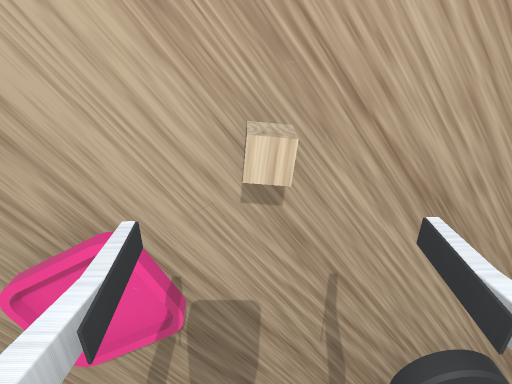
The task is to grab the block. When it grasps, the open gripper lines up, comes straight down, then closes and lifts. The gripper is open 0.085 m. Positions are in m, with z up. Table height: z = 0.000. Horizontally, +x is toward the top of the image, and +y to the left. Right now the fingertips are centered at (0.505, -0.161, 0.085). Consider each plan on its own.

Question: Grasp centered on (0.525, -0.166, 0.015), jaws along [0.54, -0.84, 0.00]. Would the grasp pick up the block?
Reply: No.

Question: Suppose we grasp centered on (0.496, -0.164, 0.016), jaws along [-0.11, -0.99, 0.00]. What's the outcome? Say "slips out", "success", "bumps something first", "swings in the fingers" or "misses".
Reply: success

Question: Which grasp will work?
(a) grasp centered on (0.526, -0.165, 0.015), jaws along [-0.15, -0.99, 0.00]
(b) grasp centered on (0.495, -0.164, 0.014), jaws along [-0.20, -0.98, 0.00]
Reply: (b)

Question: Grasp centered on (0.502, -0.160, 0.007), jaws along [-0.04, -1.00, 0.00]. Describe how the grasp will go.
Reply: It's held firmly, and lifts cleanly.

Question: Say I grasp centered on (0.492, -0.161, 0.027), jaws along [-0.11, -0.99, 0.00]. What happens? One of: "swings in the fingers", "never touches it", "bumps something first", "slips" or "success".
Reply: never touches it

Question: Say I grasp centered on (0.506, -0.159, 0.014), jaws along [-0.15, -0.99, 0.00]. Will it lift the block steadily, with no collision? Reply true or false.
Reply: true
